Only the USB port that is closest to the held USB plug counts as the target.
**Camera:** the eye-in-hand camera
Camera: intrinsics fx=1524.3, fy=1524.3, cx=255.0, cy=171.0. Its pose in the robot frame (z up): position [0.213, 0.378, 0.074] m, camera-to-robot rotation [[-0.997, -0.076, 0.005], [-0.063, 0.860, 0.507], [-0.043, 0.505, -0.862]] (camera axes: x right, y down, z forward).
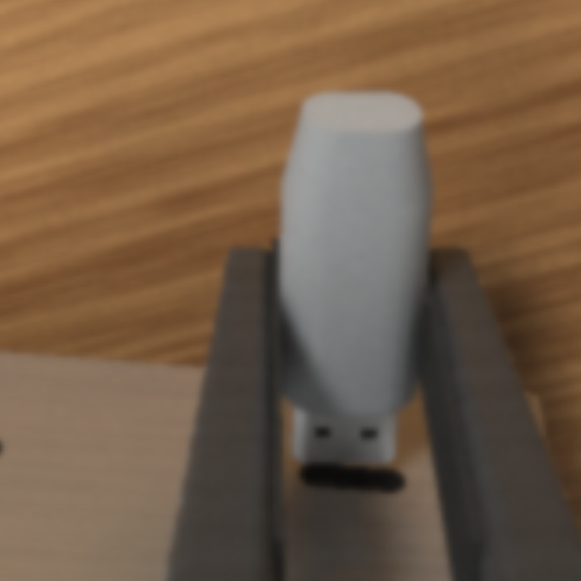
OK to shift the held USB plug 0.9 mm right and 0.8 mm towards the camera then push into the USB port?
Not yet. Tilt the held USB plug's back end 3° right, pivoting on its leading end. Turn it 2° clockwise, as seen from its back end. Then make that move, and slide it straight in.
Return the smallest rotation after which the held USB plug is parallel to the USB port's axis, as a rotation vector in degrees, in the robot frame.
[0, 0, -3]
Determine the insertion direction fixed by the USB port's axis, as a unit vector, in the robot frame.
[0.00, 1.00, 0.00]
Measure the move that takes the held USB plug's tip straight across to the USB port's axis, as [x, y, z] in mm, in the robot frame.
[-0.9, 0.0, 0.9]
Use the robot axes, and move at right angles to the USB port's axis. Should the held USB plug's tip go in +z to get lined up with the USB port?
yes
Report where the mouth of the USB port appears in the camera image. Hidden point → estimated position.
[352, 477]
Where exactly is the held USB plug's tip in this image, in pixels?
[343, 455]
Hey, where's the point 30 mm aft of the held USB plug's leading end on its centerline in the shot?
[360, 130]
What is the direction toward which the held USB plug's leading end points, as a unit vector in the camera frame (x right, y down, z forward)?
[-0.01, 0.86, 0.51]
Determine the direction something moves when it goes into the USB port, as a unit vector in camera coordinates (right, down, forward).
[-0.06, 0.86, 0.51]
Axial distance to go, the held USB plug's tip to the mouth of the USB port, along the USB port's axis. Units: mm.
1.5 mm
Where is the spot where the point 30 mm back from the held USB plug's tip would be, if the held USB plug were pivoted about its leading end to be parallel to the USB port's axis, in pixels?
[382, 132]
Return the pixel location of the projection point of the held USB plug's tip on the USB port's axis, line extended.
[354, 463]
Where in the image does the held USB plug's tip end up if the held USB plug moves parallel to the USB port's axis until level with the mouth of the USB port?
[341, 469]
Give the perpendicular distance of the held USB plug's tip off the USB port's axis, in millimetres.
1.2 mm
